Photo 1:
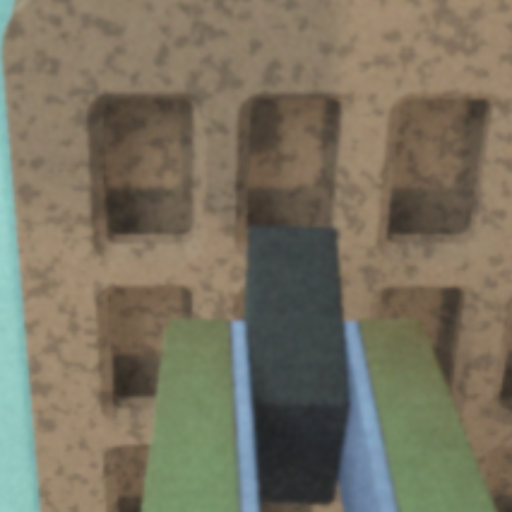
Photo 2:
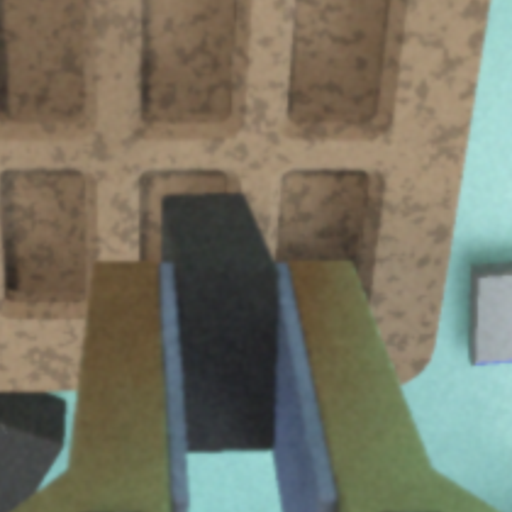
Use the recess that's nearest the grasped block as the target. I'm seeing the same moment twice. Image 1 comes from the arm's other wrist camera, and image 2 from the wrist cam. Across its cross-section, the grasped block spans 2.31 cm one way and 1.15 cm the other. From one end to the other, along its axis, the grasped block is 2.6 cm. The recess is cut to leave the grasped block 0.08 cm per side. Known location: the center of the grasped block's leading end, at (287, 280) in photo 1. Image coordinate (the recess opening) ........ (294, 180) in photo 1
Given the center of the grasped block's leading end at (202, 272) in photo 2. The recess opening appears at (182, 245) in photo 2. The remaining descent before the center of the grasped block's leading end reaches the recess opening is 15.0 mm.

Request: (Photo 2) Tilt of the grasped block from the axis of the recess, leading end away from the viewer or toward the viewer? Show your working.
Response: If it were straight, the grasped block would be seen about 38° from end-on
It's seen about 24° from end-on
Its rear end leans 38 - 24 = 14° toward the viewer, so its leading end points away from the viewer
Final answer: Away

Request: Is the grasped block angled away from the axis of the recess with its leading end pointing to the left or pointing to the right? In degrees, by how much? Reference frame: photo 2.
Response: 4° left

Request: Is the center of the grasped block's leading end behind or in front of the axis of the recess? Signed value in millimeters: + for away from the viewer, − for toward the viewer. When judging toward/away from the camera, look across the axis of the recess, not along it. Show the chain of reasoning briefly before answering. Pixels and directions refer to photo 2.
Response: Photo 2: leading end at (202, 272), recess at (182, 245)
Photo 1: leading end at (287, 280), recess at (294, 180)
Let g be the gap along the axis, d the offset away from photo 2's camera, and s the offset to the right in photo 2
s ≈ 2.5 mm
In photo 2 it looks 3.9 mm out along the axis: 0.6 g + 0.8 d - 0.01 s = 3.9
In photo 1 it looks 13.2 mm out along the axis: 0.53 g - 0.84 d - 0.06 s = 13.2
Solving: g = 15.1 mm, d = -6.4 mm
Final answer: -6.4
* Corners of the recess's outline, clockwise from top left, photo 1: (251, 104), (345, 104), (334, 251), (246, 251)
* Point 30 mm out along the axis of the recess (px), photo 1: (314, 312)
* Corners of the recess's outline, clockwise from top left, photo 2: (139, 176), (229, 176), (222, 310), (138, 310)
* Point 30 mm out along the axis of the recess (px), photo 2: (194, 387)
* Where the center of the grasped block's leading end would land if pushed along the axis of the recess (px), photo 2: (195, 209)
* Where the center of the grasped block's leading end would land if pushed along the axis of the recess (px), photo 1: (279, 218)
